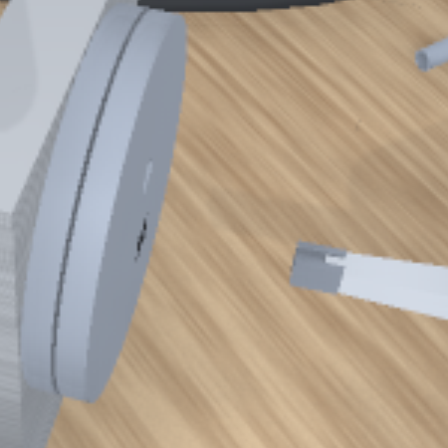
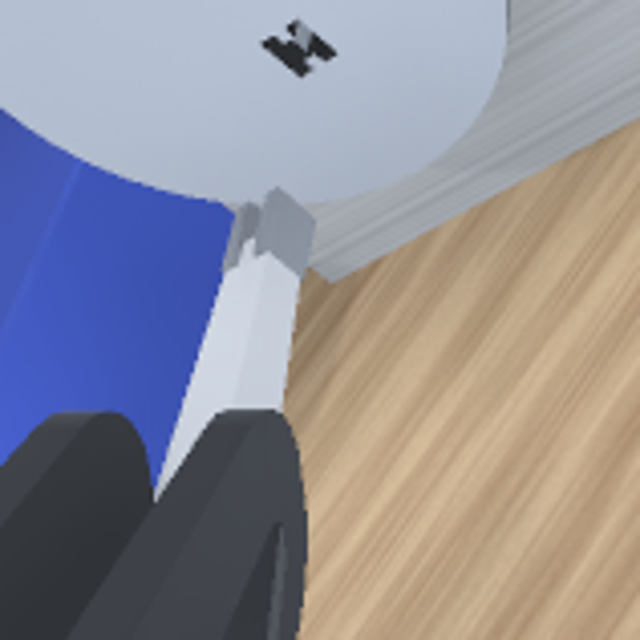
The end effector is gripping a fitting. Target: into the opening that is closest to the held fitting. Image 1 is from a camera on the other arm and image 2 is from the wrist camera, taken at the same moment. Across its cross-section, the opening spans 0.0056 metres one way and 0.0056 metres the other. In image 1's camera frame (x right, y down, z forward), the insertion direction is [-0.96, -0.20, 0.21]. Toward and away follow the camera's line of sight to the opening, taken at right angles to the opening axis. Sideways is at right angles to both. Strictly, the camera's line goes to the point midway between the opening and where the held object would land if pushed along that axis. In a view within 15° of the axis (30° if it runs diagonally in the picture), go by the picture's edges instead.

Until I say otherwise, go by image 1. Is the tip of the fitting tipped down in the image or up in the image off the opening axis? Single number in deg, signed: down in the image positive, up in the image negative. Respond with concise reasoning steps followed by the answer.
Tip at [293, 262]
20 mm back along its center line: [417, 287]
If it were straight, that would be at [417, 289]
The difference has a component of 2.1 px up in the image
At about 6.44 px/mm, that's 2.1 / 6.44 = 0.3 mm
Its tail end leans asin(0.3 / 20) = 1° that way, so its tip points down in the image
So: 1
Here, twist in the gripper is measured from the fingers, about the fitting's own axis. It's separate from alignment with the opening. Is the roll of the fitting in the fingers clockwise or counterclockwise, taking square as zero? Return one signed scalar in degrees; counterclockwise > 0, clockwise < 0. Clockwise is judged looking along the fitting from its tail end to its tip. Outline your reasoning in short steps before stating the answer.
Across its tip, its midline runs from [291, 274] to [295, 251]
Square in the fingers, that would run from [293, 267] to [293, 258]
So it's rolled about 30° counterclockwise
So: 30
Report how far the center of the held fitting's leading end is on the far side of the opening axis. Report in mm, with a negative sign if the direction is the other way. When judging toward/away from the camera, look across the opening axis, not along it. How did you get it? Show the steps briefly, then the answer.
Image 1: tip at [293, 262], opening at [141, 237]
Image 2: tip at [277, 212], opening at [299, 48]
Let g be the gap along the axis, d the offset away from image 1's camera, and s the offset downward in image 1
s ≈ -1.4 mm
In image 1 it looks 24.0 mm out along the axis: 0.99 g + 0.11 d = 24.0
In image 2 it looks 1.7 mm across the axis (right is positive): 0.99 d + 0.11 s = 1.7
Solving: g = 24.0 mm, d = 1.9 mm
So: 1.9
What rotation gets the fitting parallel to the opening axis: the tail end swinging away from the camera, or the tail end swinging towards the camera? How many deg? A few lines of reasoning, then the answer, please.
If it were straight, the fitting would be seen about 92° from end-on
It's seen about 92° from end-on
Its tail end leans 92 - 92 = 0°
So: 0°
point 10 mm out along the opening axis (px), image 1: [204, 251]
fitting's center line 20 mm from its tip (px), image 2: [237, 385]
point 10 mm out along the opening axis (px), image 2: [282, 115]
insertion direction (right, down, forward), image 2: [-0.01, -0.75, 0.66]
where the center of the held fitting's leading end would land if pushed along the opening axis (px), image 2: [319, 42]
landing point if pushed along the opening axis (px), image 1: [145, 229]
